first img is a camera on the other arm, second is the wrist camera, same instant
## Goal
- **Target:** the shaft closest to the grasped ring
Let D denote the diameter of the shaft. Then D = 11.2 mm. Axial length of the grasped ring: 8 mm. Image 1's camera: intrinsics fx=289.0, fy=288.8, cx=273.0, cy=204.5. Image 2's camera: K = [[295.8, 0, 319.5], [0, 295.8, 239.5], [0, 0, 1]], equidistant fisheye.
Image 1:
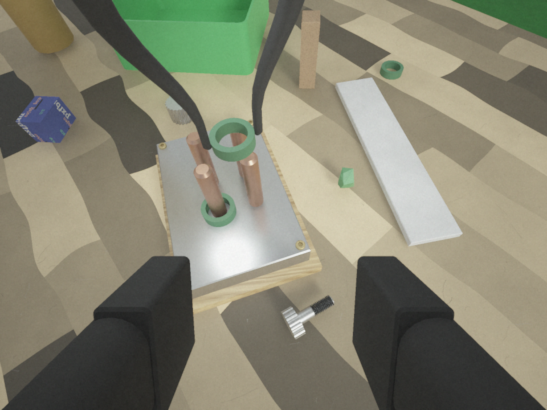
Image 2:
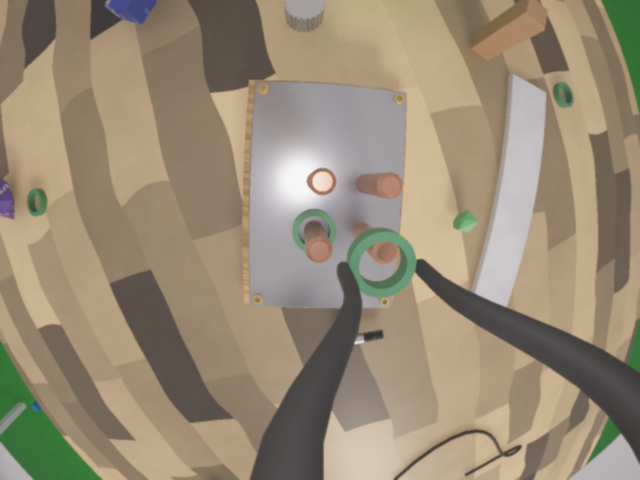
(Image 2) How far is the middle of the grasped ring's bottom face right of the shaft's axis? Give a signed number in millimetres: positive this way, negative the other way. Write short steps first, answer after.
Leading end at (378,259), shaft at (385,252)
Gap along the axis ≈ 12.1 mm
Pushed straight on, it lands at (371,251)
Its miss has a component of 14.8 px left
Scale that way ≈ 2.32 px/mm
Offset = 14.8 / 2.32 = 6.4 mm
So: -6.4
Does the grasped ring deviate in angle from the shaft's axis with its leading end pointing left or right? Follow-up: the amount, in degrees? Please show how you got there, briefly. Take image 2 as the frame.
Leading end at (378,259)
10 mm back along its center line: (385,267)
If it were straight, that would be at (385,266)
The difference has a component of 0.7 px left
At about 2.79 px/mm, that's 0.7 / 2.79 = 0.3 mm
Its tail end leans asin(0.3 / 10) = 2° that way, so its leading end points right
So: right, 2 degrees
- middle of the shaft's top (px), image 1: (248,156)
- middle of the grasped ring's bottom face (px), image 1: (234,144)
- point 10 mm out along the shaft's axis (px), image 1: (246,144)
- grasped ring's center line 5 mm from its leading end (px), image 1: (232,138)
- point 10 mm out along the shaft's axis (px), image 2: (392,259)
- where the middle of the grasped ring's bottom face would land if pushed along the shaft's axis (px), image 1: (237,158)
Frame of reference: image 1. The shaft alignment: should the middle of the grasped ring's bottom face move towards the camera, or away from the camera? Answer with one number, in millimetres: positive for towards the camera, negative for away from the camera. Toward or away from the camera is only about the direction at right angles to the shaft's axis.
-0.3
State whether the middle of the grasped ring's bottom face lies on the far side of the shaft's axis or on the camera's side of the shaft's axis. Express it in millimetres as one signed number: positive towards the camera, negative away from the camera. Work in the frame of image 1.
+0.3
